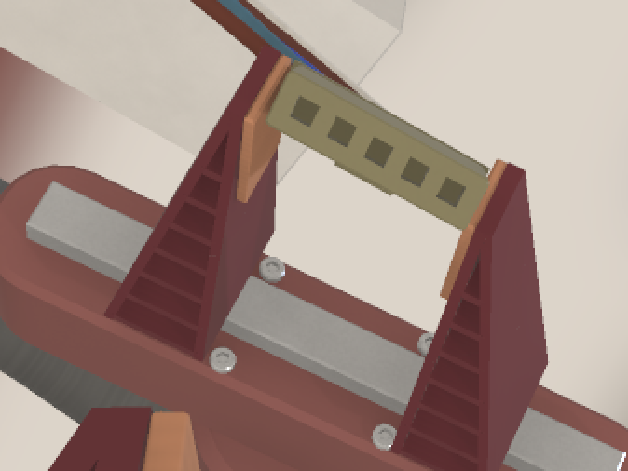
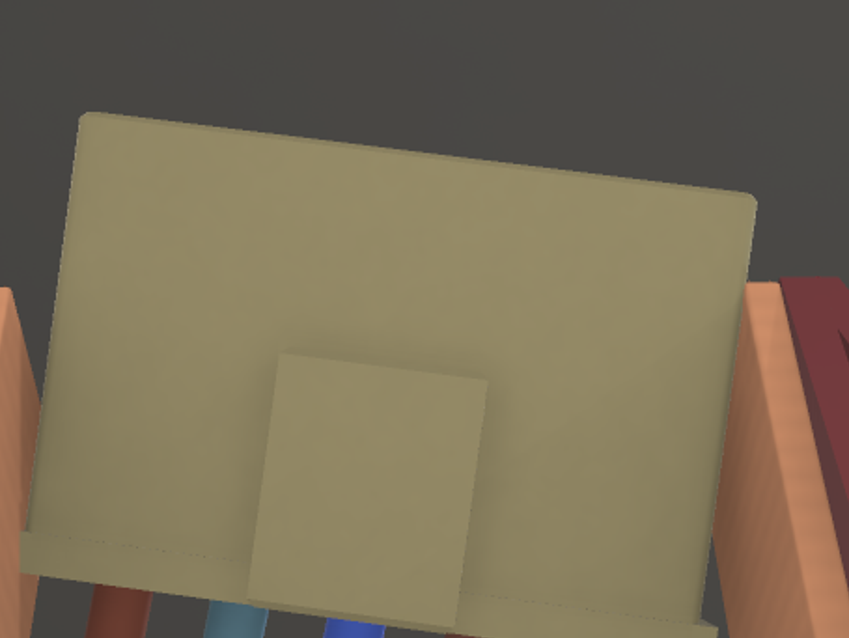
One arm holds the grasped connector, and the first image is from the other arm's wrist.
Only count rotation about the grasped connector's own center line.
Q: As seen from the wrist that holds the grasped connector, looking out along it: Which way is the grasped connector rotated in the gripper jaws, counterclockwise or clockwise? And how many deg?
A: 4 degrees counterclockwise
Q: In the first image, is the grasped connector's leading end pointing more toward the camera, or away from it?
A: toward
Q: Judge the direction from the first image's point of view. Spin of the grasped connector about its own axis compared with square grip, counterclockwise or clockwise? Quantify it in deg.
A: 4 degrees clockwise
